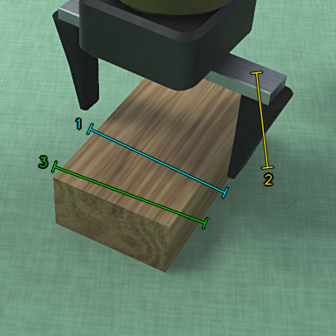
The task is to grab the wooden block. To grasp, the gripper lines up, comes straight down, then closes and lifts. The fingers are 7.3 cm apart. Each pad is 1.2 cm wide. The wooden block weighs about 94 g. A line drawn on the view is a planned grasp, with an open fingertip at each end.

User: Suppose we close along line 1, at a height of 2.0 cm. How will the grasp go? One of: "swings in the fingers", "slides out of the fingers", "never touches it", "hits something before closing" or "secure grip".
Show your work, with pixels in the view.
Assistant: Open fingertips: (89, 129) and (225, 192)
Way in: clear.
The fingers overlap it by 0.9 cm from their tips.
Width at the pads: 5.6 cm
Once gripped, the pads press on it about 5° from head-on.
Weight: about 94 g
Center of mass: (161, 159), 0.7 cm horizontally from the middle of where it's gripped
The pads can hold that.
Answer: secure grip
